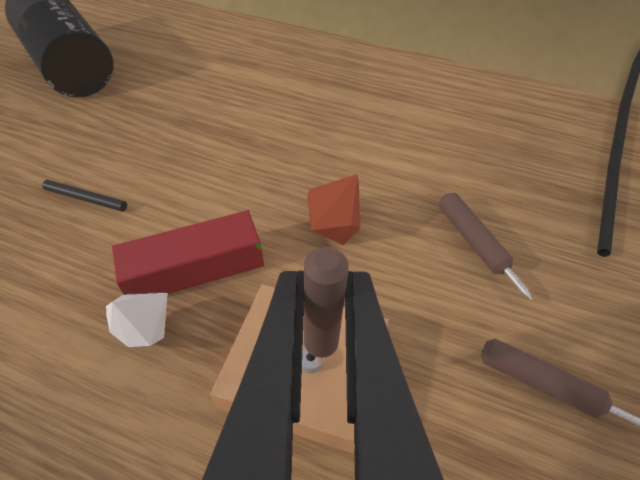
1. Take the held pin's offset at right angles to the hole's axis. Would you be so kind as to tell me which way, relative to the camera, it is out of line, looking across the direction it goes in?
Toward the camera

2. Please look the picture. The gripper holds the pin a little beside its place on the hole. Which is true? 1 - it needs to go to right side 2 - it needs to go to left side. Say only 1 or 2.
2

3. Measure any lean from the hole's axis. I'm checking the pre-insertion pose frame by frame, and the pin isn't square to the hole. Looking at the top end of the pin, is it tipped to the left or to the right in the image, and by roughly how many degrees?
To the right, about 2°
